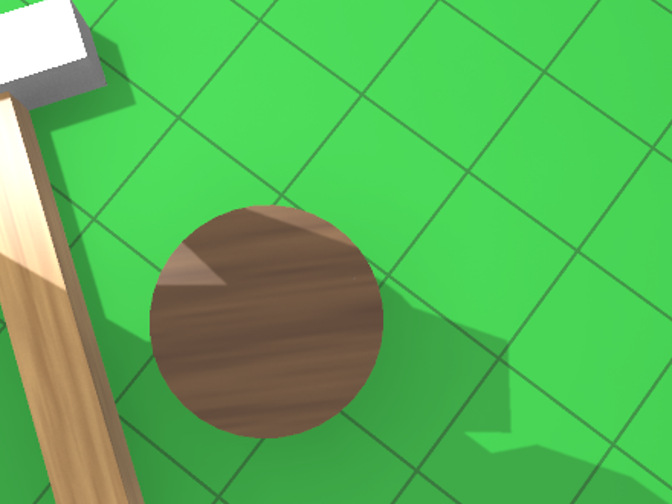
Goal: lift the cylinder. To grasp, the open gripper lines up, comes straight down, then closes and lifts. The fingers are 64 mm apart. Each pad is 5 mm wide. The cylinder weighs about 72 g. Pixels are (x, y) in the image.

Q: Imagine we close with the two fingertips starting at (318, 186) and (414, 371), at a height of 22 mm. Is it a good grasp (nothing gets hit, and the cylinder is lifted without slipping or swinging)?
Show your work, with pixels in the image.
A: Way in: clear.
The fingers overlap it by 12 mm from their tips.
They meet a corner or a slope.
That's too steep for friction to hold.
Answer: No
